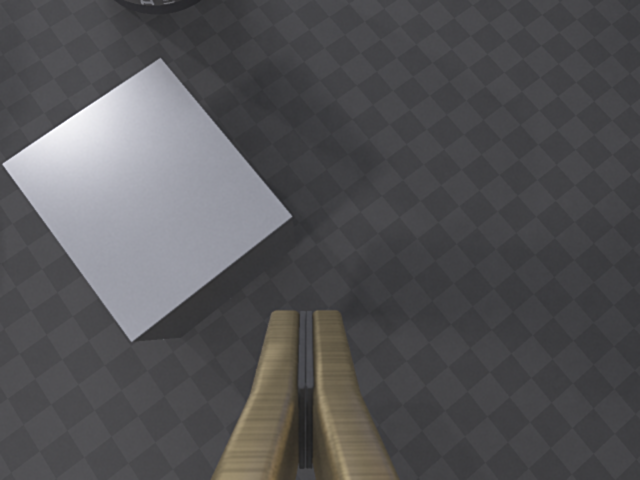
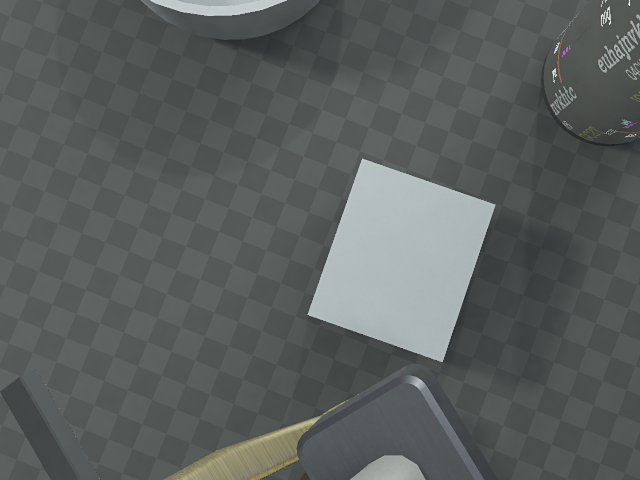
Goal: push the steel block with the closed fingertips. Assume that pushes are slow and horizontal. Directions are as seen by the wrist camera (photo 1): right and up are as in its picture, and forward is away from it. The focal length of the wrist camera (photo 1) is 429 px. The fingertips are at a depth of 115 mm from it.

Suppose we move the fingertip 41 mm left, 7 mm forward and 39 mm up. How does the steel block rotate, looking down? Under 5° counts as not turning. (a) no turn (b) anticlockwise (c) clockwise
a

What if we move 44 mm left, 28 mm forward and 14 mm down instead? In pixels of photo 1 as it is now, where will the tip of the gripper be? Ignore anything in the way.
(176, 369)
